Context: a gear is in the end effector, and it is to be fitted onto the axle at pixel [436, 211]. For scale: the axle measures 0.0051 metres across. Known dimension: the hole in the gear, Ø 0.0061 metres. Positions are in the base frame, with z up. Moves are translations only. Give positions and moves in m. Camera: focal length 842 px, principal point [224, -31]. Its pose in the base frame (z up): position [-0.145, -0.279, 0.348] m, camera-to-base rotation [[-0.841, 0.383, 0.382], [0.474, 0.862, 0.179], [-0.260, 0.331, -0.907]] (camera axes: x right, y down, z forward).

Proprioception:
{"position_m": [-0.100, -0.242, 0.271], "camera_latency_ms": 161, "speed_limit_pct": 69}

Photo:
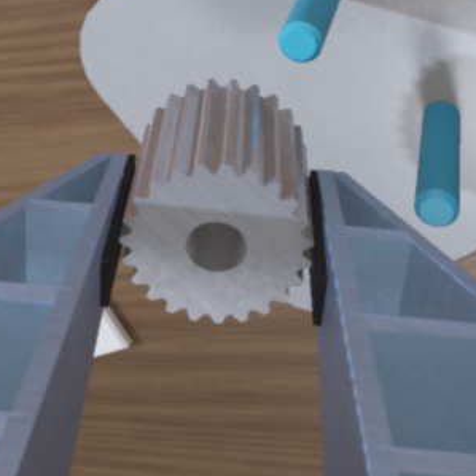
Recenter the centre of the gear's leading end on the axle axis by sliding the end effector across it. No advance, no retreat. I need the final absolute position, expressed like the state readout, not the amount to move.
[-0.119, -0.225, 0.271]
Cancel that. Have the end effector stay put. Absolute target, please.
[-0.100, -0.242, 0.271]
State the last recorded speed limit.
69%
